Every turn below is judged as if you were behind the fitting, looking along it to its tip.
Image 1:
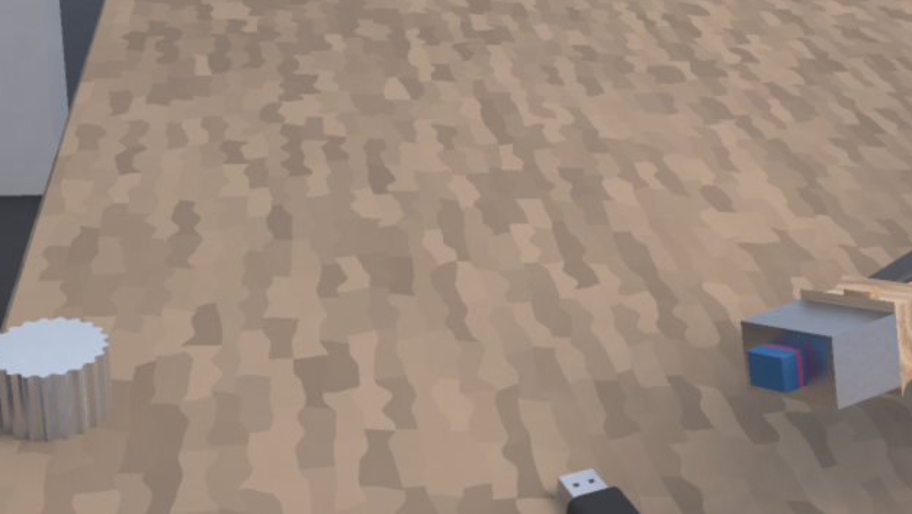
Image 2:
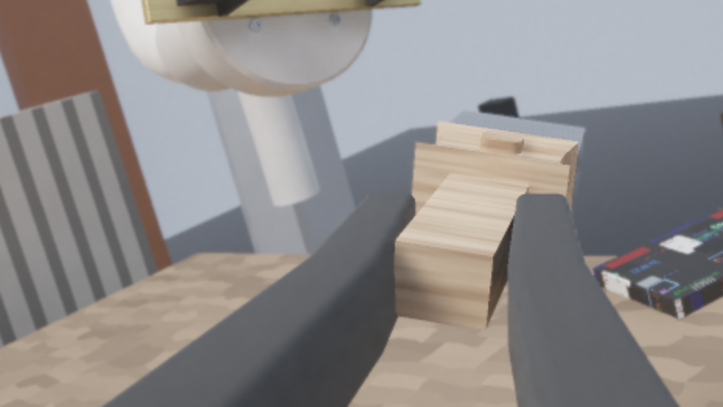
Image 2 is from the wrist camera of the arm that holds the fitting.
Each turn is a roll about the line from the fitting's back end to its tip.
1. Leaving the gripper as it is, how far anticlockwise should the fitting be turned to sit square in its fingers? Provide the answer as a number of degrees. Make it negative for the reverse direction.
6
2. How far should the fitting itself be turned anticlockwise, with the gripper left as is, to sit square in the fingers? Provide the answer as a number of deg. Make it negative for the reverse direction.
6
